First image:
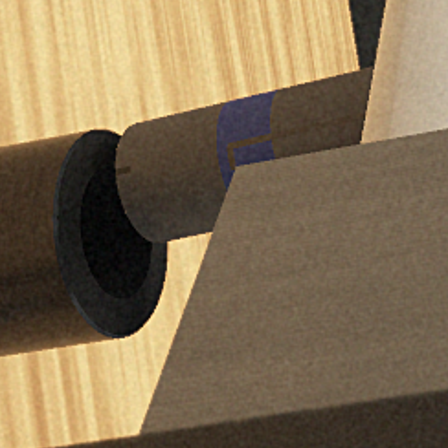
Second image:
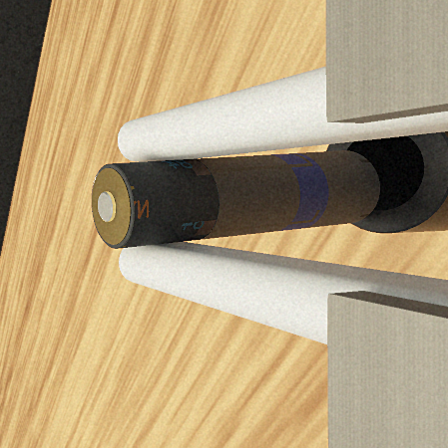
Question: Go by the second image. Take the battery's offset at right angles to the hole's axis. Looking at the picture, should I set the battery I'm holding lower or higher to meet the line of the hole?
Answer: higher
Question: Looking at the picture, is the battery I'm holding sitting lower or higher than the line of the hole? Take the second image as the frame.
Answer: lower
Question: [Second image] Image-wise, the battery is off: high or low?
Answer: Low
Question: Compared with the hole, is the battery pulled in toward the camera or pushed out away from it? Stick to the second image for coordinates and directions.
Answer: Pushed out
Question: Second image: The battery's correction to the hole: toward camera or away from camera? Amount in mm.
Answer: Toward camera, 5.1 mm.
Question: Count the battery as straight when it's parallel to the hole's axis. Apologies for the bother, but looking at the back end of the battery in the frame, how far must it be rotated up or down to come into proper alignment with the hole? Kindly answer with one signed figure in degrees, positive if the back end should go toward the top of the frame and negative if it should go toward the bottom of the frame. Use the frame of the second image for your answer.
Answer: +3°
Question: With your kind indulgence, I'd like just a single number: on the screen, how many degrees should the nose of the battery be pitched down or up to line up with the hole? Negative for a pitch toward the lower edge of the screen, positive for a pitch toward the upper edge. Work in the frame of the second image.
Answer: -3°
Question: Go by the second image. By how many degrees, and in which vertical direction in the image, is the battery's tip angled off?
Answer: 3° up
